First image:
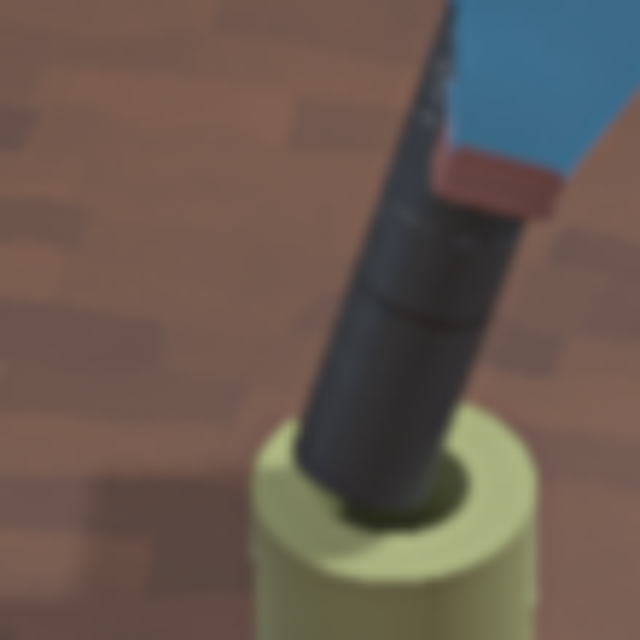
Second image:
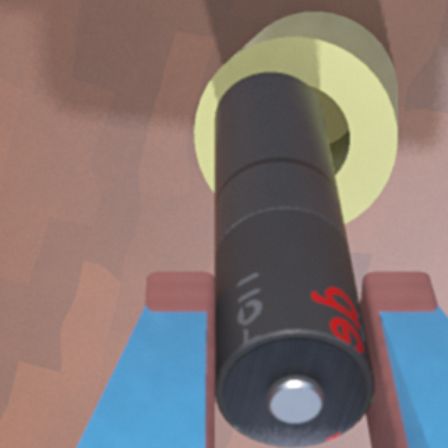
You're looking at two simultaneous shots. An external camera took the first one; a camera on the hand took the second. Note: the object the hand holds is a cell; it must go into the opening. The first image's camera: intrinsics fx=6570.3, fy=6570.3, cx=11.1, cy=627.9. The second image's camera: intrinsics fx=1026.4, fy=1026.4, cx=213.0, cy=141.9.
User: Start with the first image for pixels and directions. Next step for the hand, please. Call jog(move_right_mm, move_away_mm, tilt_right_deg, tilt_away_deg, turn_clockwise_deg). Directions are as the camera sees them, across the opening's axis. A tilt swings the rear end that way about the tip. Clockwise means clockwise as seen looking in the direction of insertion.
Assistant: jog(3.4, 3.0, -17, -10, 0)
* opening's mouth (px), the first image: (393, 484)
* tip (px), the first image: (358, 470)
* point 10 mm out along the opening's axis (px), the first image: (393, 407)
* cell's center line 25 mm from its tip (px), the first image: (436, 255)
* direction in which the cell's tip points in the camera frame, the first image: [-0.27, 0.80, 0.53]
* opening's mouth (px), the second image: (294, 138)
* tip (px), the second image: (268, 119)
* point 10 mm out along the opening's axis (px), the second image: (286, 155)
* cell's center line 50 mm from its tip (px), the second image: (294, 394)
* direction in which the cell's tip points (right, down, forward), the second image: [0.00, -0.51, 0.86]
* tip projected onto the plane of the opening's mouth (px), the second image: (272, 112)
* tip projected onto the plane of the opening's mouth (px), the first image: (358, 505)

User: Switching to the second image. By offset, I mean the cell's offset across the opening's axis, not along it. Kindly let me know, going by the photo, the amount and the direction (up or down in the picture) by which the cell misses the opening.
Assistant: Up, 3 mm

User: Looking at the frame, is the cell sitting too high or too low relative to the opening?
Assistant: Too high
